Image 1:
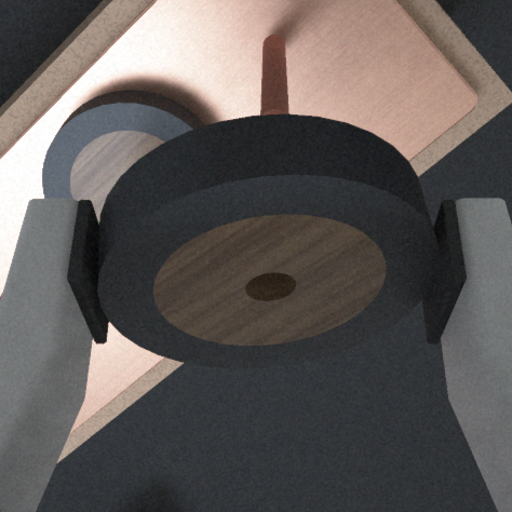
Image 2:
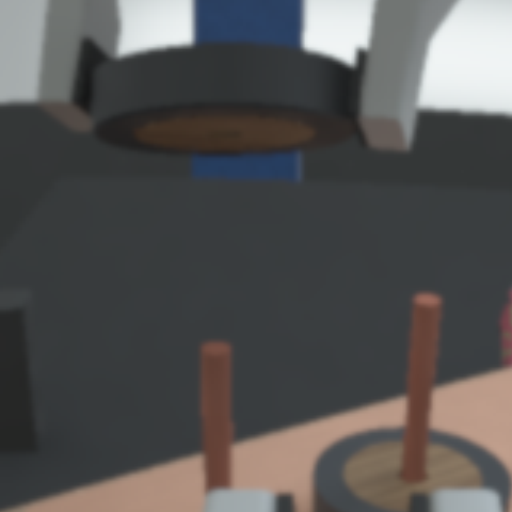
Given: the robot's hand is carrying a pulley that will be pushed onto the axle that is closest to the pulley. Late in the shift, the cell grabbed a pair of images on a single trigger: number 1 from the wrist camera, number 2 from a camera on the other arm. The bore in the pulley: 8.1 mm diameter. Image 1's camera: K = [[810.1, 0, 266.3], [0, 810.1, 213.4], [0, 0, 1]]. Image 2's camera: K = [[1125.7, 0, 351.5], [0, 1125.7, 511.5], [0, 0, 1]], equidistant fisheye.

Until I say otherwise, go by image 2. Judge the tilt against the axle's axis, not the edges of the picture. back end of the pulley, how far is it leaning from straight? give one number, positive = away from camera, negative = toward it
+25°
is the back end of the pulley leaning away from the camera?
yes
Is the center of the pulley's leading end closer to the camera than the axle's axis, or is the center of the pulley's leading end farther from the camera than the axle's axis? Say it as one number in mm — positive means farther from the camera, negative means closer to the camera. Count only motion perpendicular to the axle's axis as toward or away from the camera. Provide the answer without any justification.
-0.6
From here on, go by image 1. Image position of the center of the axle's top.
x=274, y=123
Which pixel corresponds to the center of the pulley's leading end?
x=262, y=226
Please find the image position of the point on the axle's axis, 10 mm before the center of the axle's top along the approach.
x=275, y=140
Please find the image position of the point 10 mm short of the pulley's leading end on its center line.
x=269, y=275
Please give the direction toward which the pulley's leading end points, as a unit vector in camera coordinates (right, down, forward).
[-0.11, -0.78, 0.62]
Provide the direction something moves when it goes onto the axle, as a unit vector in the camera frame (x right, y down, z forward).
[0.00, -0.46, 0.89]
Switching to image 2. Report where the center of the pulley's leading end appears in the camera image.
x=224, y=134
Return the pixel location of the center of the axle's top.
x=215, y=348
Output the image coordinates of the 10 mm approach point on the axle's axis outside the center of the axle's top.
x=215, y=306
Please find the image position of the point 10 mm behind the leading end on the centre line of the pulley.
x=225, y=87
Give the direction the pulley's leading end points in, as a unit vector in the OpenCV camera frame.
[0.00, 0.99, 0.14]
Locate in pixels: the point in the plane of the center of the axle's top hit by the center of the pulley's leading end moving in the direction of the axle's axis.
x=225, y=349
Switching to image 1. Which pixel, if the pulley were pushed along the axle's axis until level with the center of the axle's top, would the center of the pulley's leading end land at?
x=264, y=123
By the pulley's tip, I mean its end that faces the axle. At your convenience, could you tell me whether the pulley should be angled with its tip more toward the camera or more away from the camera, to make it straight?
Away
